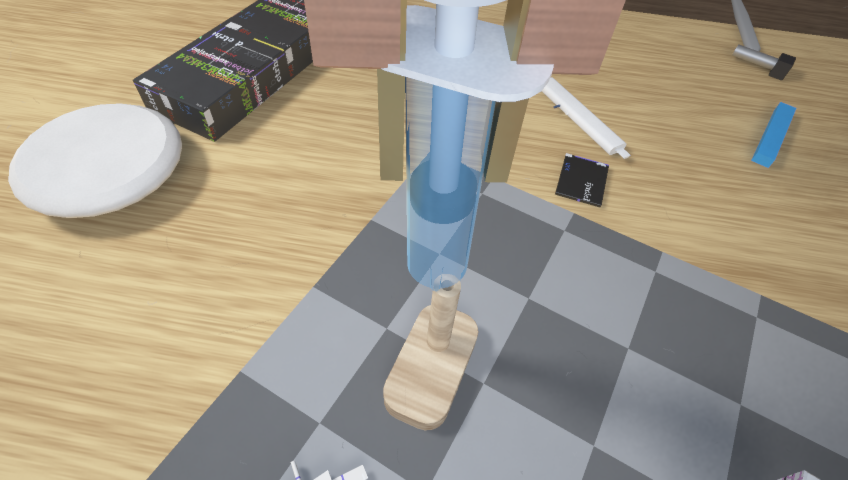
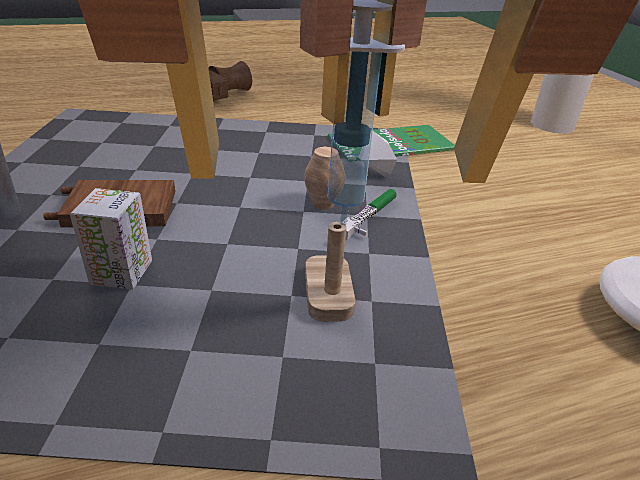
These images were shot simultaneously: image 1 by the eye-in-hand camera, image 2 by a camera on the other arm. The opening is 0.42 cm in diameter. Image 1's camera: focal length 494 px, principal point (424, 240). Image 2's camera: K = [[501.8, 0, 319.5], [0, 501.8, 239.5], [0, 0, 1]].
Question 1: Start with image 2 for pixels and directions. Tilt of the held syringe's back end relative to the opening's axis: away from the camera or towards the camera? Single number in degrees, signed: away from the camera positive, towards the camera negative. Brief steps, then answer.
If it were straight, the held syringe would be seen about 57° from end-on
It's seen about 59° from end-on
Its back end leans 59 - 57 = 2° away from the camera, so its tip points towards the camera
=> 2
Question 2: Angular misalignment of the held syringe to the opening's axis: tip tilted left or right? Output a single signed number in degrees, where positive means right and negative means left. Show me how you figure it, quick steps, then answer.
Tip at (343, 223)
50 mm back along its center line: (352, 129)
If it were straight, that would be at (351, 131)
The difference has a component of 0.9 px right
At about 2.21 px/mm, that's 0.9 / 2.21 = 0.4 mm
Its back end leans asin(0.4 / 50) = 0° that way
=> 0
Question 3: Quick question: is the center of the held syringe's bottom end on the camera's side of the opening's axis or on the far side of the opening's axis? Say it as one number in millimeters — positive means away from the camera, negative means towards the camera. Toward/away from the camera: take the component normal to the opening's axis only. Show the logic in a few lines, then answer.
Image 2: tip at (343, 223), opening at (337, 226)
Image 1: tip at (435, 287), opening at (447, 285)
Let g be the gap along the axis, d the offset away from image 2's camera, and s the offset to the right in image 2
s ≈ 2.9 mm
In image 2 it looks 1.8 mm out along the axis: 0.84 g + 0.55 d = 1.8
In image 1 it looks -1.2 mm out along the axis: 0.54 g - 0.78 d + 0.33 s = -1.2
Solving: g = 0.2 mm, d = 2.9 mm
=> 2.9
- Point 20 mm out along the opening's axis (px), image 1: (453, 249)
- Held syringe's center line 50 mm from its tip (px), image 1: (443, 184)
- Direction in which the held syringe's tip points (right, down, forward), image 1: [-0.02, 0.58, 0.81]
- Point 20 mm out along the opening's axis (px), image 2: (340, 192)
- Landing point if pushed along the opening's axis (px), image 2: (343, 224)
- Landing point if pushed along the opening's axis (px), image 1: (435, 287)
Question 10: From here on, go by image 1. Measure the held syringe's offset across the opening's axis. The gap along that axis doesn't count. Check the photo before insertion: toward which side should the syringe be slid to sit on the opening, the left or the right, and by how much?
The right, 3.8 mm
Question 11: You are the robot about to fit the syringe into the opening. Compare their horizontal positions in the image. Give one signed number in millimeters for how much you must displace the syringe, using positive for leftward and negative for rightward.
-3.8 mm
